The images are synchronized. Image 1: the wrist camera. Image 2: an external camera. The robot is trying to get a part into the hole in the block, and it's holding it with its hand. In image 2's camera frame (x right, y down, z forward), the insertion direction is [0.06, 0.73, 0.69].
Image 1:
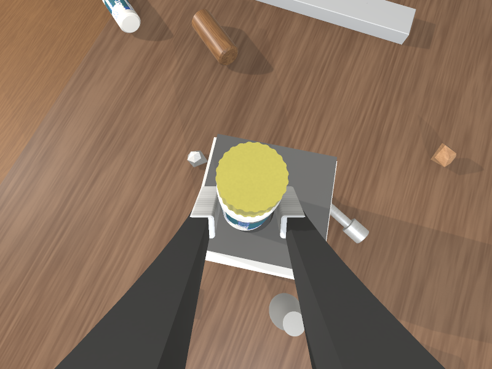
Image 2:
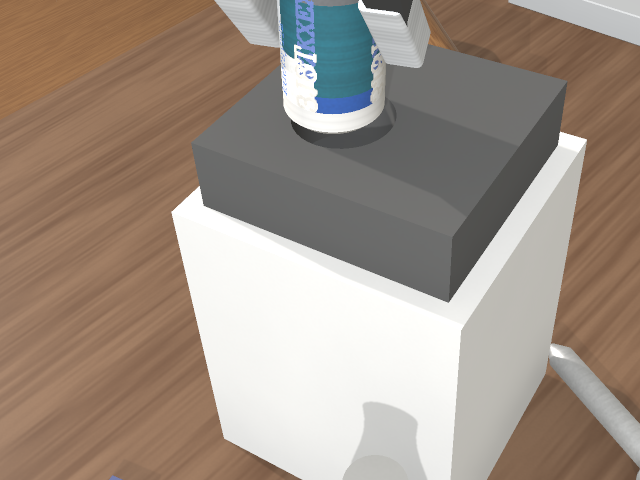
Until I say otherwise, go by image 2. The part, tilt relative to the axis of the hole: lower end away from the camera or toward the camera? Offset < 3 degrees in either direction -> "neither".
neither

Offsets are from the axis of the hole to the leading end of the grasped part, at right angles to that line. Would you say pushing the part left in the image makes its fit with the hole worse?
Yes

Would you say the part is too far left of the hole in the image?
Yes

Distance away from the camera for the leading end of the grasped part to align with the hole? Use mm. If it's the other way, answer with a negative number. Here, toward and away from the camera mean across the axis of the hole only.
-1.0

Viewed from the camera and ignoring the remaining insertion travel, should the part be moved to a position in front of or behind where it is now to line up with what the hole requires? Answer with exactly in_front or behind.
in_front

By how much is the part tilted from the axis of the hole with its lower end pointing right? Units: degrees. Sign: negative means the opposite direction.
-2

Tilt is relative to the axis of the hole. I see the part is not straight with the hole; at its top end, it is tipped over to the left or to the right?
It is tipped to the right.

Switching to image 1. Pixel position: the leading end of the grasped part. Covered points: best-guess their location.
(245, 207)

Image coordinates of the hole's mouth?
(249, 208)

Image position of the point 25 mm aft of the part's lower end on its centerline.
(247, 198)

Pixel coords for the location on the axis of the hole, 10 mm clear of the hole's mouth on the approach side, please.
(250, 205)

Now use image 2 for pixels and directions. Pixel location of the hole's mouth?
(343, 116)

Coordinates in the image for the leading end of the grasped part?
(334, 108)

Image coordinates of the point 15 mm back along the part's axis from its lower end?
(333, 55)

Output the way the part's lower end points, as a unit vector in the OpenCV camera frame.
[0.02, 0.72, 0.69]

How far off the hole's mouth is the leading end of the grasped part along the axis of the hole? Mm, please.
1.7 mm

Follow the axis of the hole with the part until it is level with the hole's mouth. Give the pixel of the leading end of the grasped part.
(334, 114)

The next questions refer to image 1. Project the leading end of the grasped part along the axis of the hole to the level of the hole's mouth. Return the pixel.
(245, 208)
